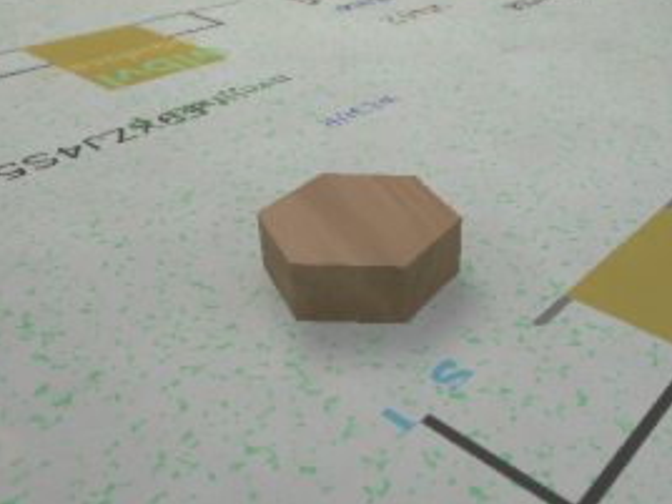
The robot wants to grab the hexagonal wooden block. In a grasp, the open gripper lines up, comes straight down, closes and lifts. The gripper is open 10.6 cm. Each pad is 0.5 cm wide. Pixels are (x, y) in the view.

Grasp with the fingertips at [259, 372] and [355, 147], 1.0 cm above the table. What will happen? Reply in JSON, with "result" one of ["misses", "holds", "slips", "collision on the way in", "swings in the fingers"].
{"result": "holds"}
